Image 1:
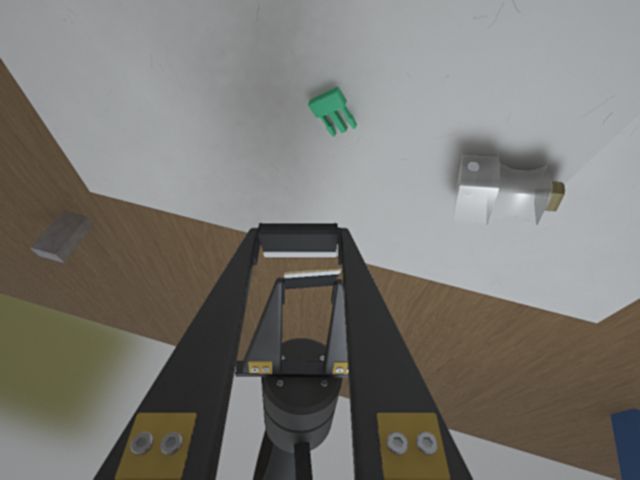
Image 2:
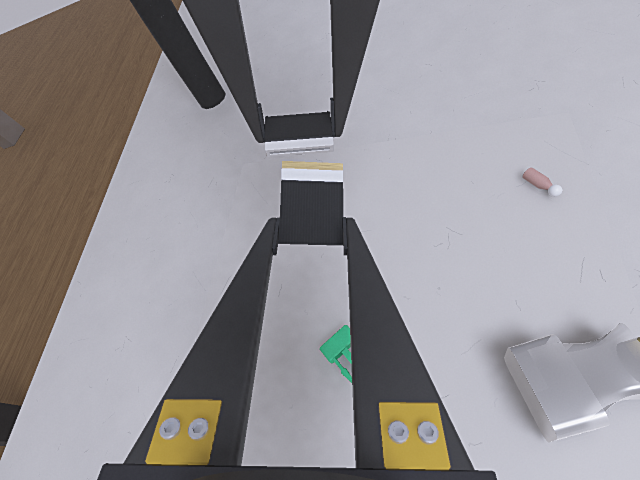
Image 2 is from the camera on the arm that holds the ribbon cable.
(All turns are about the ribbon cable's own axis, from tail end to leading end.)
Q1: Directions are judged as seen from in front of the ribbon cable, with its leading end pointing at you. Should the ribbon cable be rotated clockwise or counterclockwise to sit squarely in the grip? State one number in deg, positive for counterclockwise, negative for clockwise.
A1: -6

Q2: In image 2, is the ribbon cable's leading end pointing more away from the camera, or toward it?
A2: away

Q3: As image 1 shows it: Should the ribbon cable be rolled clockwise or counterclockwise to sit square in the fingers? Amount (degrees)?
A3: clockwise, 6 degrees
